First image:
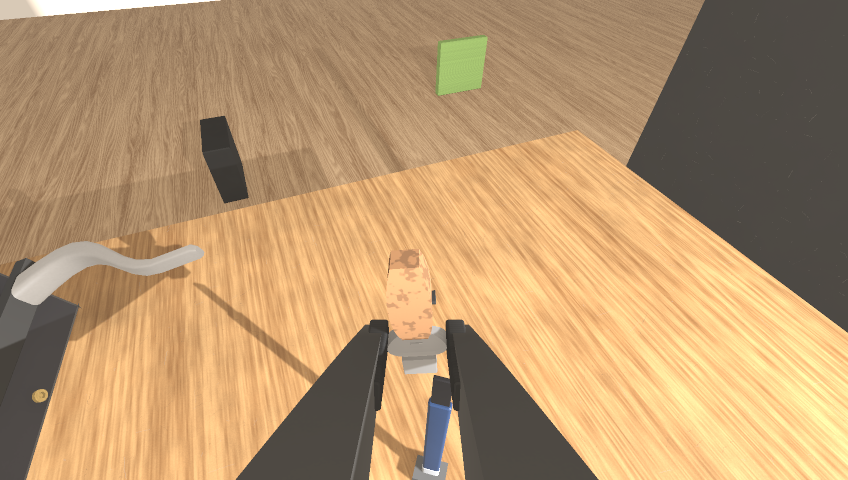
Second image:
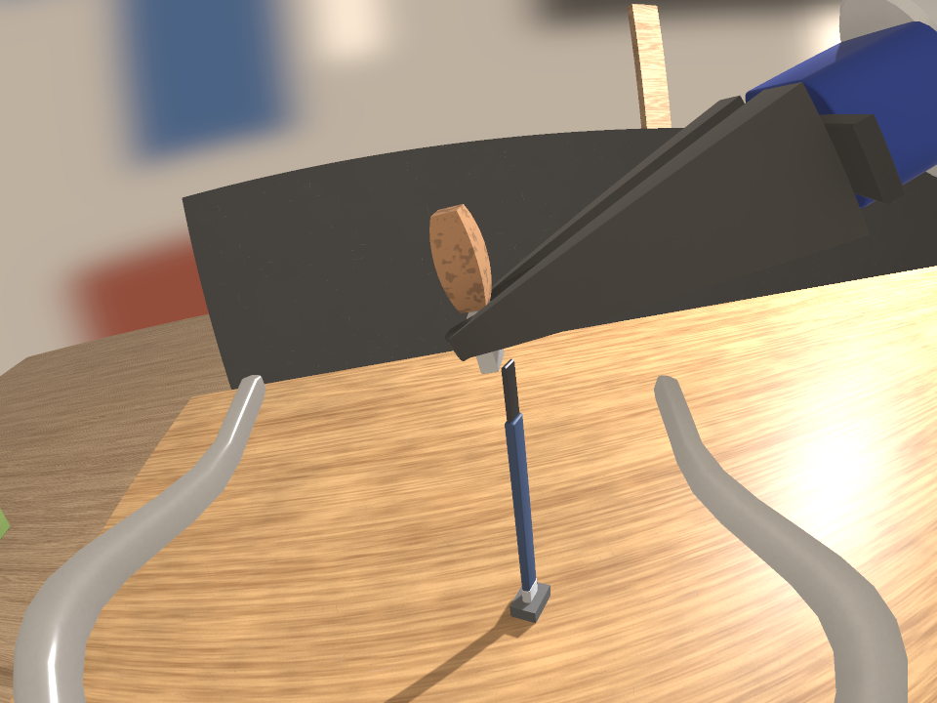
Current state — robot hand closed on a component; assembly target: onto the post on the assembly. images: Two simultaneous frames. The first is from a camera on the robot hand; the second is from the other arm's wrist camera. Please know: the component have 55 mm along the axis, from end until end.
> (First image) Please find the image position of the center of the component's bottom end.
(420, 366)
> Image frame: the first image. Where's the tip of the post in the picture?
(443, 379)
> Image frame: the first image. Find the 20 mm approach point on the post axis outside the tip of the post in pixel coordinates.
(447, 353)
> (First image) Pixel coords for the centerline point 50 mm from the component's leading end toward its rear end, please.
(406, 270)
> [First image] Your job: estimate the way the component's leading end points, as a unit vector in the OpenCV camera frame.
[0.09, 0.78, 0.62]
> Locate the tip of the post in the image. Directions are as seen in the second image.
(507, 363)
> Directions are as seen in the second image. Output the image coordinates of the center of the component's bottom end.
(493, 363)
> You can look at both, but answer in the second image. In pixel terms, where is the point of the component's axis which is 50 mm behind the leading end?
(451, 225)
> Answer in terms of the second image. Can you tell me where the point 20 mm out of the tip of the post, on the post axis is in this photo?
(501, 310)
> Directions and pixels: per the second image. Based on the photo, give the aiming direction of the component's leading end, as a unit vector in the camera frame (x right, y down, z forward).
[0.27, 0.86, 0.43]
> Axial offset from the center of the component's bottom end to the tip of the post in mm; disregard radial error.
3.7 mm
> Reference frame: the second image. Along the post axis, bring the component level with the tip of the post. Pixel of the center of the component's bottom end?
(494, 373)
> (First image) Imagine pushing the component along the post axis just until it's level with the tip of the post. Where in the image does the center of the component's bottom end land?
(420, 371)
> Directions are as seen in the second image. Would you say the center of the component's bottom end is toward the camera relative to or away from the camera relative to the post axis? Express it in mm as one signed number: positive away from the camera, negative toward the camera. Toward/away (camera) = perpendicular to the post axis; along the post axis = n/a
-7.9
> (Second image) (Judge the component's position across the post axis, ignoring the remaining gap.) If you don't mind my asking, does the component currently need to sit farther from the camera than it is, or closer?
farther
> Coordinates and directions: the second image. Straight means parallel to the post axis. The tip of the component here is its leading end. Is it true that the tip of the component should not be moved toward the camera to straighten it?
No
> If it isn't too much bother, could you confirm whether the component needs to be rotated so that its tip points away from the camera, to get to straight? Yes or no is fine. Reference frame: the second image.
No
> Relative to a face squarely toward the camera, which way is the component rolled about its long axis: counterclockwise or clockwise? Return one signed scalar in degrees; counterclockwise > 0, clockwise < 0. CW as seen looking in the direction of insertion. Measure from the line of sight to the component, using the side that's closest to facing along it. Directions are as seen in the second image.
-19
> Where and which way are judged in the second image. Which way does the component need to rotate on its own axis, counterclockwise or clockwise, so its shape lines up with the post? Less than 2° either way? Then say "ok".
clockwise
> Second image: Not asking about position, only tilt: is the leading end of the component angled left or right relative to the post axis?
right
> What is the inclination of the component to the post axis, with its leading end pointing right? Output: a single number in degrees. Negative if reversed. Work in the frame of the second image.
+9
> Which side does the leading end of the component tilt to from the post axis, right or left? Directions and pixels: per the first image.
right
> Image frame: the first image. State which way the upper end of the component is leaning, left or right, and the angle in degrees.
Left, 7 degrees
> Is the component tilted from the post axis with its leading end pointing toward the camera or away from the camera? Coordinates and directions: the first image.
toward
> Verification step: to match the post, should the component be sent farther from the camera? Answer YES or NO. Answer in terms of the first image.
NO
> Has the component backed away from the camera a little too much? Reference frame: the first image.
Yes
